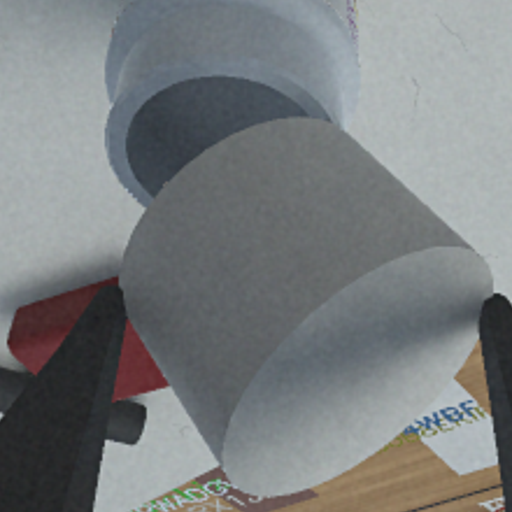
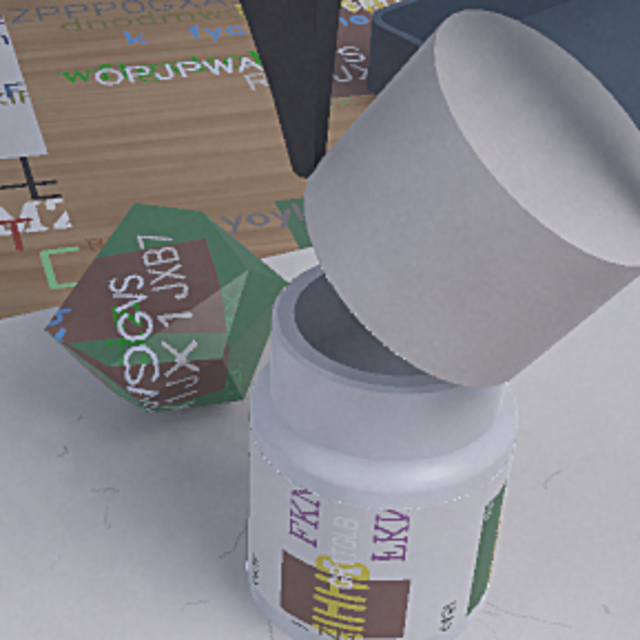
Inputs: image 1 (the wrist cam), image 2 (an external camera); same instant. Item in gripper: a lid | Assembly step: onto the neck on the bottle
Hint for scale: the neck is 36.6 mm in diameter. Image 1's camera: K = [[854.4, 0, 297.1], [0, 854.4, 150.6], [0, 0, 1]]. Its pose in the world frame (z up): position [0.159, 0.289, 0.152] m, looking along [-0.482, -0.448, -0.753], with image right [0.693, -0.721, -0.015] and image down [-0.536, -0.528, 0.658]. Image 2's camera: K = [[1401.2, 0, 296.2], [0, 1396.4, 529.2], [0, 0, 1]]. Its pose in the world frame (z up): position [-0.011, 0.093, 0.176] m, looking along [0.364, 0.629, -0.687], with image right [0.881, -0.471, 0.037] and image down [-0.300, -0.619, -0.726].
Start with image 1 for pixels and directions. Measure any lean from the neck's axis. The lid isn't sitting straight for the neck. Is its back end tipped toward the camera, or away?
Toward
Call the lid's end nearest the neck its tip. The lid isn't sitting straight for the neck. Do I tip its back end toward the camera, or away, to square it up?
Away
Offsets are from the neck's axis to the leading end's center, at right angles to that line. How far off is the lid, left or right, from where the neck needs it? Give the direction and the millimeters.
5 mm right
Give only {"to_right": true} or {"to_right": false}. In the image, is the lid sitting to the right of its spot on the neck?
{"to_right": true}
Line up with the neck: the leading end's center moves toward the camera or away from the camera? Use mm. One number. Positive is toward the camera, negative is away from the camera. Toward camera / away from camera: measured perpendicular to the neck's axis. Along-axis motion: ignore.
+4
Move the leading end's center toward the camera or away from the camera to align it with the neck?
Toward
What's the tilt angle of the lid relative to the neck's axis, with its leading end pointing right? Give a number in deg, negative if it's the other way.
-33.7
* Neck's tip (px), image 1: [224, 155]
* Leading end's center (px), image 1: [250, 237]
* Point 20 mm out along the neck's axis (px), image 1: [213, 254]
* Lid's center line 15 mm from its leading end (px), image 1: [308, 306]
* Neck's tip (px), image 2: [393, 315]
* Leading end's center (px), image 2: [422, 266]
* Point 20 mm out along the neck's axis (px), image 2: [405, 198]
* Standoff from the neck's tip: 12 mm
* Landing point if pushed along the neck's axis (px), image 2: [413, 338]
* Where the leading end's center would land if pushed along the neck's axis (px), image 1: [254, 178]
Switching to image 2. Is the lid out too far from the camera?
No
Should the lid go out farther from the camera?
Yes
